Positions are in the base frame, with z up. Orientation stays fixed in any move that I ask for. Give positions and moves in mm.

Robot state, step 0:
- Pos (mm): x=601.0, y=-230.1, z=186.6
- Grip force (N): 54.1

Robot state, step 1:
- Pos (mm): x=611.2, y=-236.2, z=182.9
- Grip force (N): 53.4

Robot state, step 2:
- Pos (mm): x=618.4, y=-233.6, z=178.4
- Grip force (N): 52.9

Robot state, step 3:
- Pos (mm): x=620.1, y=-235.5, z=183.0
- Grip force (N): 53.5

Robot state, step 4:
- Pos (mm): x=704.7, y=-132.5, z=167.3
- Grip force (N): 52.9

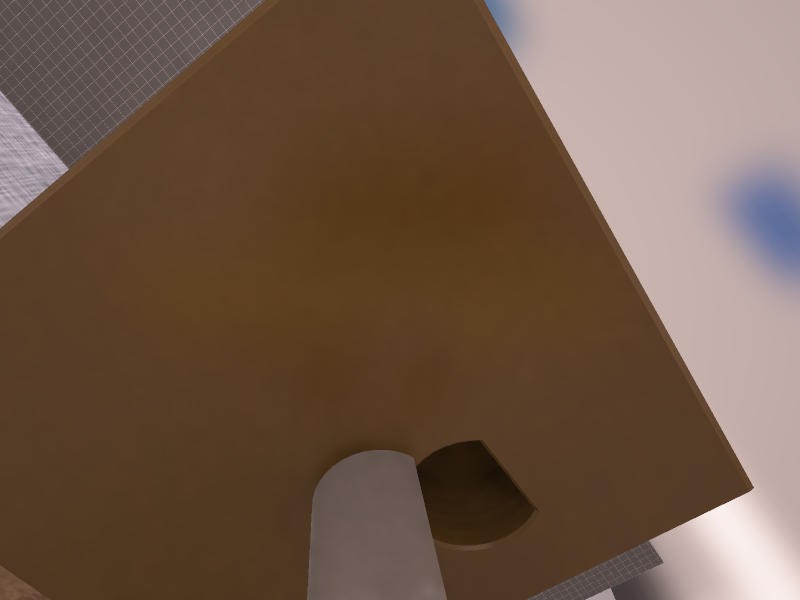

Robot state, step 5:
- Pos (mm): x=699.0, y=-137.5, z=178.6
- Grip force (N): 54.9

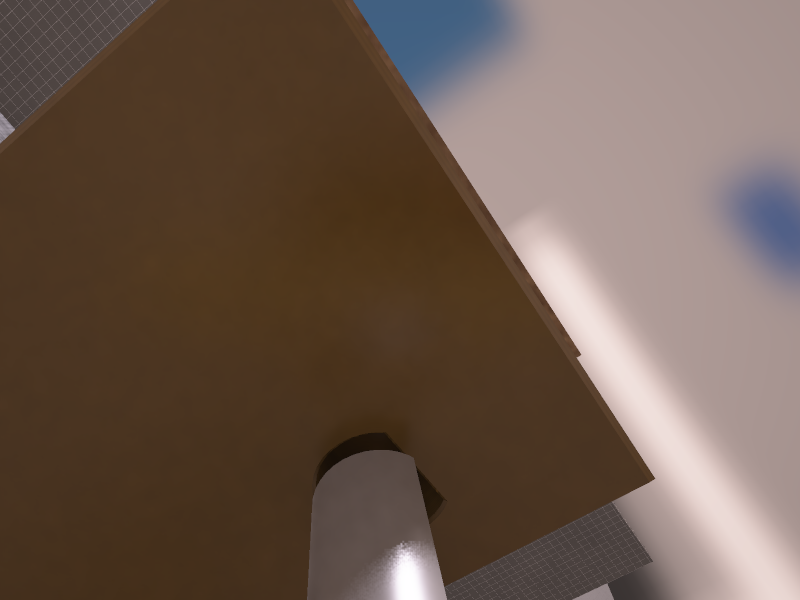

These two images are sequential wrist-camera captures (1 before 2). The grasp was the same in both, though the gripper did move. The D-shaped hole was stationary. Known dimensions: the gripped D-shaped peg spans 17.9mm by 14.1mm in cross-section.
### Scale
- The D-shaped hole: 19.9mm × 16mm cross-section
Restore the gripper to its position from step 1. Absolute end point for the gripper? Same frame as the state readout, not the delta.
x=611.2, y=-236.2, z=182.9
